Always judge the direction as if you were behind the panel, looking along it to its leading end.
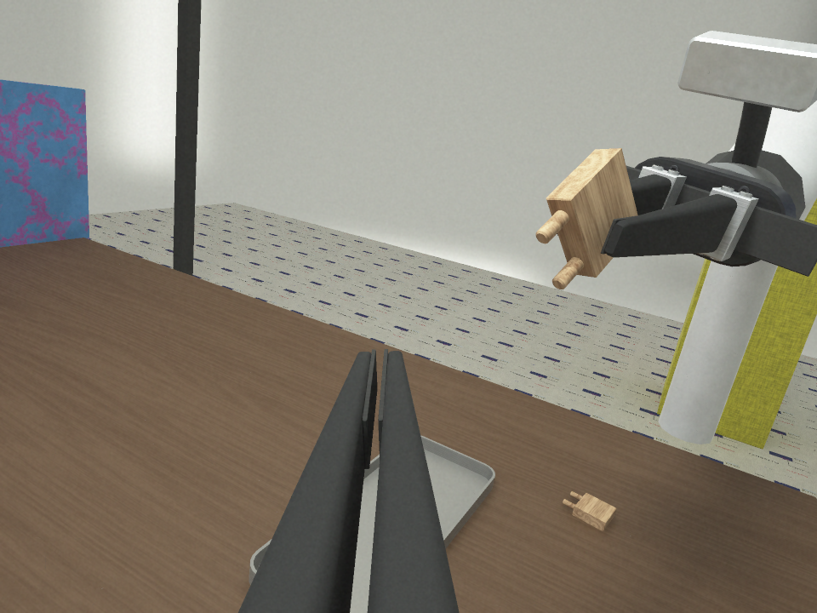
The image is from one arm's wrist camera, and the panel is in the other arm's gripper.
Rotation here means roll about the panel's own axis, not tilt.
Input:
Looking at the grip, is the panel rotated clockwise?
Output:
yes

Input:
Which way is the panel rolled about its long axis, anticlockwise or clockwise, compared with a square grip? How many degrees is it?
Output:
clockwise, 20°

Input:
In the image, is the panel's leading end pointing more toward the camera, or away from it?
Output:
toward
